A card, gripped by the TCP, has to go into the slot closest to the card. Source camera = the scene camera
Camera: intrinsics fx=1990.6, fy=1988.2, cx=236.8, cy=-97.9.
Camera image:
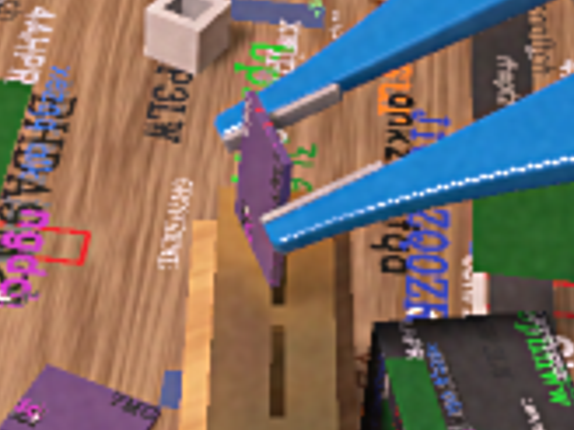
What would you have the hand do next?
Twist the card 19 deg clockwise, as seen from its top. Shift the card 5.0 mm right and 3.7 mm farther from the camera. Then guide it straight in.
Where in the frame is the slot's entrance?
[279, 264]
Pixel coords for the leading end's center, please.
[256, 248]
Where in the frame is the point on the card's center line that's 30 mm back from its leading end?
[268, 134]
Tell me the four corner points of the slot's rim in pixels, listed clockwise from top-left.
[272, 225], [286, 225], [285, 306], [271, 305]
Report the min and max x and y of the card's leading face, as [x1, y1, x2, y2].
[234, 210, 279, 288]
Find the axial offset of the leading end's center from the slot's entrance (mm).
7.1 mm
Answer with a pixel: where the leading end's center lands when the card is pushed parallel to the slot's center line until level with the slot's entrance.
[254, 274]
